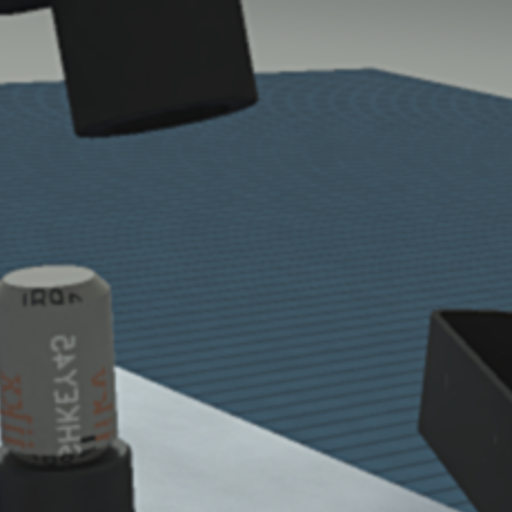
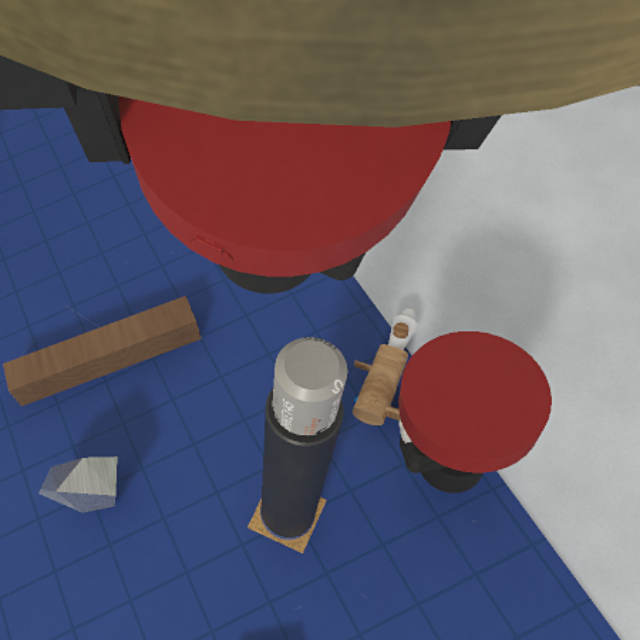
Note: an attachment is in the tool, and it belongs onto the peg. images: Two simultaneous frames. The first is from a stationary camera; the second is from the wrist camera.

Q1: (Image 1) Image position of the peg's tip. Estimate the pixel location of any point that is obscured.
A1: (48, 276)
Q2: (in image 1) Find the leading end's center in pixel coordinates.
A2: (167, 119)
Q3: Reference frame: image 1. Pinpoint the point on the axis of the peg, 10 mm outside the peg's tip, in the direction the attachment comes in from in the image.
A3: (43, 201)
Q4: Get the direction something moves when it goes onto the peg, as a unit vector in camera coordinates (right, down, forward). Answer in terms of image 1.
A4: [0.04, 0.94, 0.35]
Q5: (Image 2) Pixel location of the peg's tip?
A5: (311, 364)
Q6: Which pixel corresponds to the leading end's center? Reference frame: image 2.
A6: (267, 240)
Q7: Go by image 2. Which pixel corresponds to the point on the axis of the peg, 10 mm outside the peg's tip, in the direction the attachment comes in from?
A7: (315, 343)
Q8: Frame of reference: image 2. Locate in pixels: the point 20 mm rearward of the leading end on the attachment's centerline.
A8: (271, 203)
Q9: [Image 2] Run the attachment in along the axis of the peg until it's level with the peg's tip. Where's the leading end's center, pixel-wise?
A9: (265, 296)
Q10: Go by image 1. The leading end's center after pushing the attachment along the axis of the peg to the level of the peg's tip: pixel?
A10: (174, 292)
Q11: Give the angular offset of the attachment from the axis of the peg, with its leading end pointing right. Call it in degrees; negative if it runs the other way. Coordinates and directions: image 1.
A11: 7
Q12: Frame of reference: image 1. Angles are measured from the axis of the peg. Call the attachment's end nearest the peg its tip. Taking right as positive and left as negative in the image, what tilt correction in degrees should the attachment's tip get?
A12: -7°
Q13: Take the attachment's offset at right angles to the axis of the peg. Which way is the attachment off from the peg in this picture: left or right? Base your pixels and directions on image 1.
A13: right
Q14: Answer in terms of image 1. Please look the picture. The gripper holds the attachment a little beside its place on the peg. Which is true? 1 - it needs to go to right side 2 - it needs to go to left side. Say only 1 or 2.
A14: 2
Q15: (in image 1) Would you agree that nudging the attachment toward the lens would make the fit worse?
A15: Yes
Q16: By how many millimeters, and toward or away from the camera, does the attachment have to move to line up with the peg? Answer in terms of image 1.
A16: 12.6 mm away from the camera.
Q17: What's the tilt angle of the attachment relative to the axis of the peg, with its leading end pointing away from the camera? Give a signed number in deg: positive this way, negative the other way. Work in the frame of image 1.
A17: -15
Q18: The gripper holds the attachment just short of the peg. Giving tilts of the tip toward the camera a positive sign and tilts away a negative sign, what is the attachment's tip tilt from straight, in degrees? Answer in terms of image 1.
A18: +15°
